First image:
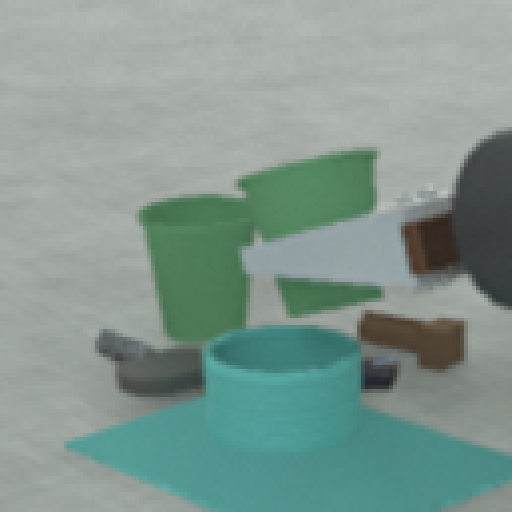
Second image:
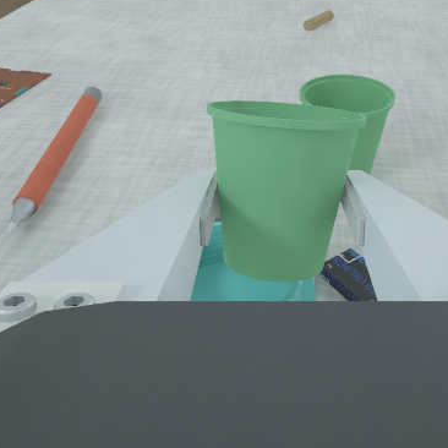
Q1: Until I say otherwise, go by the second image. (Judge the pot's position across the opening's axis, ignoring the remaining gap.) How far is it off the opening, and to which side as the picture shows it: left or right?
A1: 13.6 mm to the right
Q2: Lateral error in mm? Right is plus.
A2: 13.6 mm
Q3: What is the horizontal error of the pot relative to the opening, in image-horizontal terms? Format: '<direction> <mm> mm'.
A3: right 13.6 mm
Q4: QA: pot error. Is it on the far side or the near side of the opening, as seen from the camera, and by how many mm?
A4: Near side, 9.8 mm
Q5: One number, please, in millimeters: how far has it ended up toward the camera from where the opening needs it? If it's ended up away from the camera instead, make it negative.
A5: +9.8 mm
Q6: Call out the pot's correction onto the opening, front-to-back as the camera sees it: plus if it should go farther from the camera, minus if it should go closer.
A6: +9.8 mm
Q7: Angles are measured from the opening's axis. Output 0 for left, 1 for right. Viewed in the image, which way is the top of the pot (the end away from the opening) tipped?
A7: 1
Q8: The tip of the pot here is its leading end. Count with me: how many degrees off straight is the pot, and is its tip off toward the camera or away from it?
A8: 20 degrees, toward the camera.
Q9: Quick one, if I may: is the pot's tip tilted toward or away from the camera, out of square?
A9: Toward
